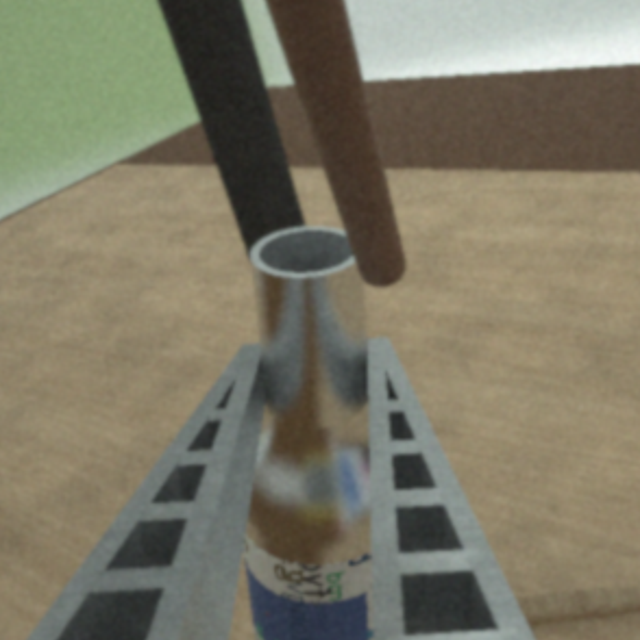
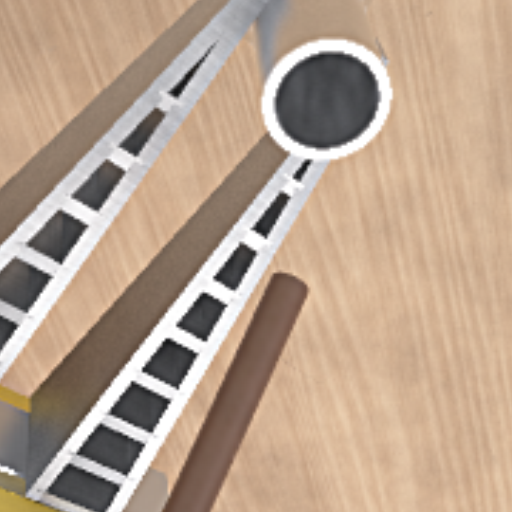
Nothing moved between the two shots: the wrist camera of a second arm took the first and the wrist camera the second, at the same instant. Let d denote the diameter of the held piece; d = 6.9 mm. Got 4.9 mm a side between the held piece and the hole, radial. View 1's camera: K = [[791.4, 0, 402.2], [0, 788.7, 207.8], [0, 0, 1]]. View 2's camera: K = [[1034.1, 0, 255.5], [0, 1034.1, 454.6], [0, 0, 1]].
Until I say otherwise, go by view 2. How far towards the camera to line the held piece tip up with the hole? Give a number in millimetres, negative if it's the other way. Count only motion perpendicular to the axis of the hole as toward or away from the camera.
26

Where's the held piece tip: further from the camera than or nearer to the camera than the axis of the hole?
Further

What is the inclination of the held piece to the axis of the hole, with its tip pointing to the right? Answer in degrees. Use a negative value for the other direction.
30

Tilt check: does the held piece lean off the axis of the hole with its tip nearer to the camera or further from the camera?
Nearer

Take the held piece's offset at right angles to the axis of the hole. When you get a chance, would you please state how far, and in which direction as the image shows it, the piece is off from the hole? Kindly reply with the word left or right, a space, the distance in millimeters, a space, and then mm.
left 11 mm

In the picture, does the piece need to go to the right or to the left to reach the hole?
It needs to go to the right.
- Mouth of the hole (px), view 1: (307, 250)
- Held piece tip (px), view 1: (382, 265)
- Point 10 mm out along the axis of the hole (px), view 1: (303, 197)
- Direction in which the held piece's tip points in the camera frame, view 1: [0.11, 0.53, 0.84]
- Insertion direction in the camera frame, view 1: [0.02, 0.92, 0.40]
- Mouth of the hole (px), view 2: (326, 102)
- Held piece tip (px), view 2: (289, 284)
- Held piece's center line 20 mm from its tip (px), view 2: (243, 385)
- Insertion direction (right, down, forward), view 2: [-0.08, -0.74, 0.67]
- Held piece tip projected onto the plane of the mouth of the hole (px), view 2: (284, 249)
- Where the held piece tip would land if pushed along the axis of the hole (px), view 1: (384, 323)

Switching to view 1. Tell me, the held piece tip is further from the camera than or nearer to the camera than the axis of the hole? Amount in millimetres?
Nearer, 26 mm
